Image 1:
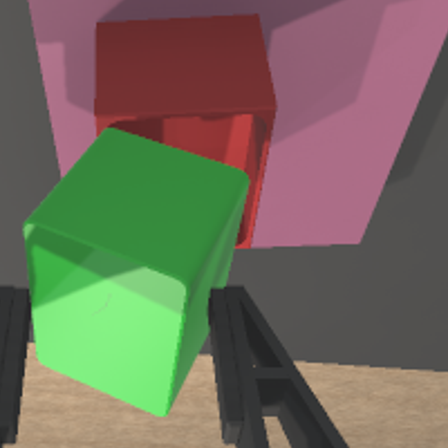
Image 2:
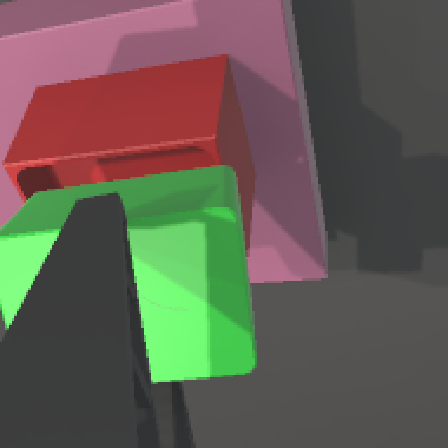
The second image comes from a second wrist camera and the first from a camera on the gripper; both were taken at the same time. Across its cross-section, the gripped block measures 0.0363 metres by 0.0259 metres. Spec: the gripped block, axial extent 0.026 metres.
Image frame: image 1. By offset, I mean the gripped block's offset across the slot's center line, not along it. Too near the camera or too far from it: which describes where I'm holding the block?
Too near the camera.
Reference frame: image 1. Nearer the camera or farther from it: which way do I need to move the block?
Farther from it.
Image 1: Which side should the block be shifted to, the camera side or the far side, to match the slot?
The far side, 6.5 mm.
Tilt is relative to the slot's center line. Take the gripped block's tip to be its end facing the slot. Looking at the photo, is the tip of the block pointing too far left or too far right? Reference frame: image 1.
It's pointing too far right.
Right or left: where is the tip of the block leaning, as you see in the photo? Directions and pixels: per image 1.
right
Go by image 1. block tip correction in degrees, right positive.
-25.5
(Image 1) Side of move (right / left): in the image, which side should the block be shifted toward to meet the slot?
Right
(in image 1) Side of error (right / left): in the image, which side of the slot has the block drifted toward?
Left
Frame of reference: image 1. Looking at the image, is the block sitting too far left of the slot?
Yes
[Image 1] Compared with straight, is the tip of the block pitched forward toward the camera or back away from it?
The tip is pitched back away from the camera.
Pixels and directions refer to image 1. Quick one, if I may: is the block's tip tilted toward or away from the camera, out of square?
Away
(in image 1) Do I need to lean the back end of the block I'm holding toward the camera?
No.
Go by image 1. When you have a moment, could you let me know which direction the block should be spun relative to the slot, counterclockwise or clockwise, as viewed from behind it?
Counterclockwise
